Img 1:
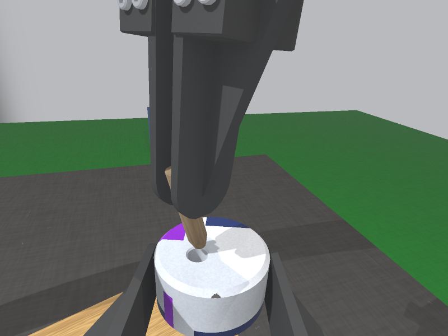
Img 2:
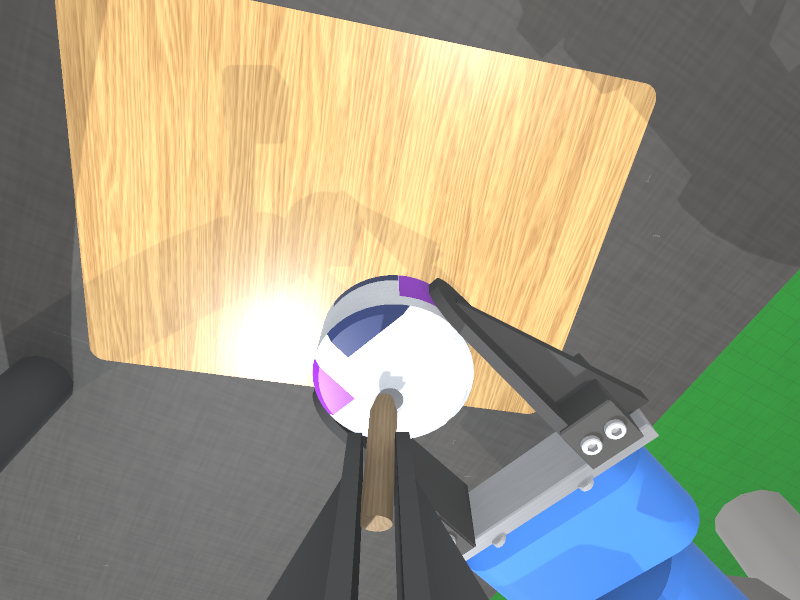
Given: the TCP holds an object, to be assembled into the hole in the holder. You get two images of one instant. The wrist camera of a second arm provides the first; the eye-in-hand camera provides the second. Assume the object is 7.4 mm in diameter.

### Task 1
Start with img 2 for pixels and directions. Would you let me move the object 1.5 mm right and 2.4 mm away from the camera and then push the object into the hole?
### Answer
No. Tilt the object's back end 3° right and 15° toward the camera, pivoting on its tip. Then make that move, and guide it straight in.
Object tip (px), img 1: [199, 244]
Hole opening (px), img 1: [197, 253]
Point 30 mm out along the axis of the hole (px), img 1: [198, 182]
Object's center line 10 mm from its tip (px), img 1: [194, 225]
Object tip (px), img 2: [384, 399]
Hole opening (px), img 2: [389, 401]
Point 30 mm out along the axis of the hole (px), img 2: [390, 481]
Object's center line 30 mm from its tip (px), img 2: [377, 502]
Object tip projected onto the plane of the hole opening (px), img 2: [384, 394]
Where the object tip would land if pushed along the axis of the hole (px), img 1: [199, 249]
